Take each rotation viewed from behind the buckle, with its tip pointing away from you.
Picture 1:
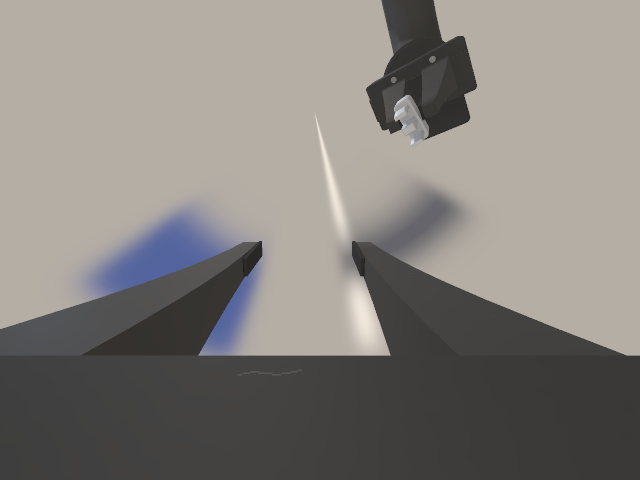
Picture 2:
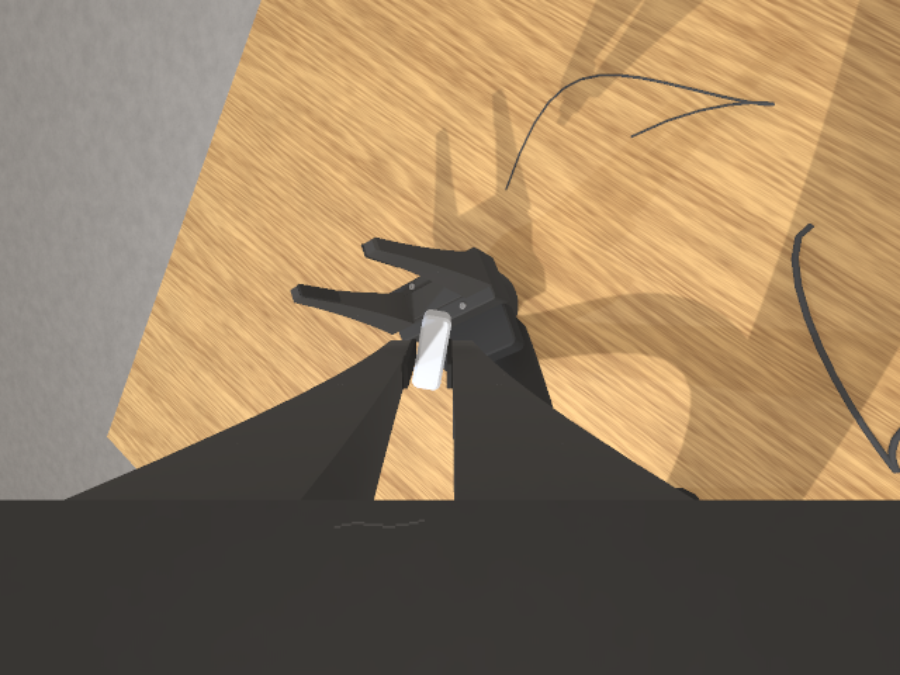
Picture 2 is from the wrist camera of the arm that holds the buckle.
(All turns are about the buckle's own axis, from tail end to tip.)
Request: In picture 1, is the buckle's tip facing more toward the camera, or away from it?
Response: Toward

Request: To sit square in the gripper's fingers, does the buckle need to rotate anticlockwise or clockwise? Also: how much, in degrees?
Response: Anticlockwise, 10.4°

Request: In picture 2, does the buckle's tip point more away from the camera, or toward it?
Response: Away

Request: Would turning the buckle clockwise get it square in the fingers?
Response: No
